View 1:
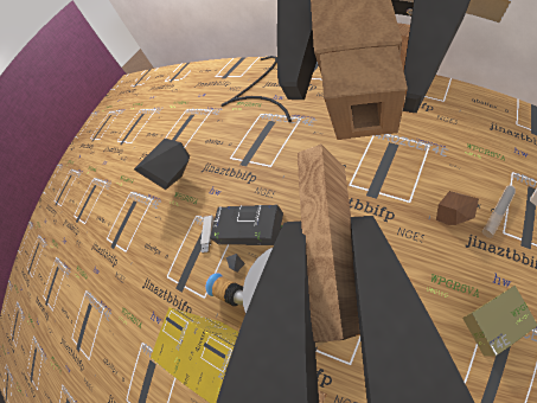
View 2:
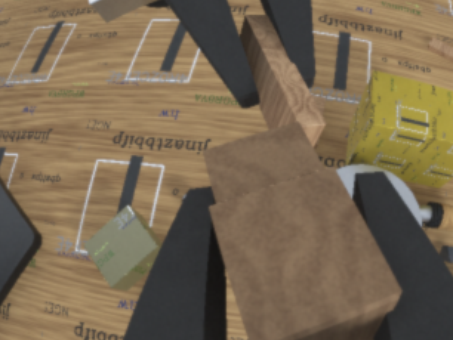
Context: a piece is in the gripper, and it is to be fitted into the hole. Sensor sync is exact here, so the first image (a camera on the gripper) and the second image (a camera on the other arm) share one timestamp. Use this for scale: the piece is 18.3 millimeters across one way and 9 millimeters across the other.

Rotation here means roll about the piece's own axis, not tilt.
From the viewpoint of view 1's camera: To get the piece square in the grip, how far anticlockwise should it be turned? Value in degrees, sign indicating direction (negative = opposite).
-23.3
